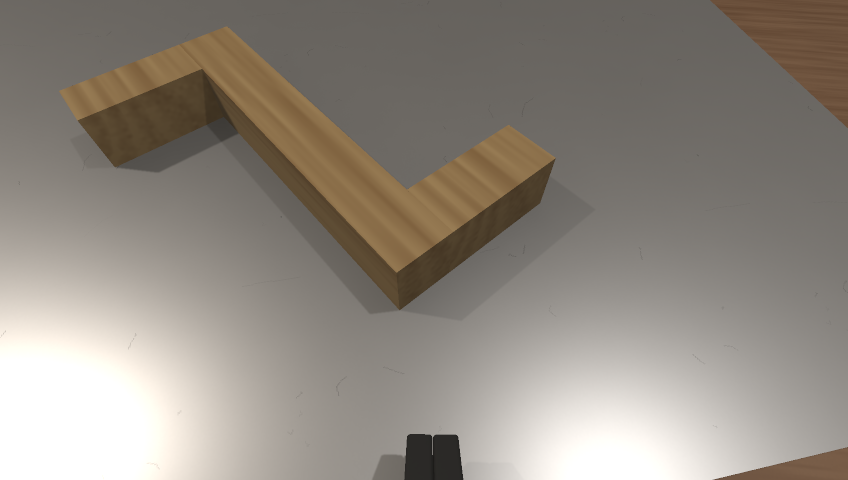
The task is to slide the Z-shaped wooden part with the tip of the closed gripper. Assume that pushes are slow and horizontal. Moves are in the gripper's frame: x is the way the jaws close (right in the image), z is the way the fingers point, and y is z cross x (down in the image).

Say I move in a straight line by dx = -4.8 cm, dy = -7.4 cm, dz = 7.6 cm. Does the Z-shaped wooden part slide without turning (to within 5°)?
No

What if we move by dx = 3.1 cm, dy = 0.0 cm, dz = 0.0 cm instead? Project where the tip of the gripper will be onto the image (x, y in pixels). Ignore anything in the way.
(549, 473)

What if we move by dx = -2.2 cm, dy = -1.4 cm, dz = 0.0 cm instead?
(347, 425)

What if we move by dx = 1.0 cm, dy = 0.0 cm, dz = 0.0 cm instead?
(471, 474)

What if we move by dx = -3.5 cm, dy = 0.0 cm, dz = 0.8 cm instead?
(306, 452)
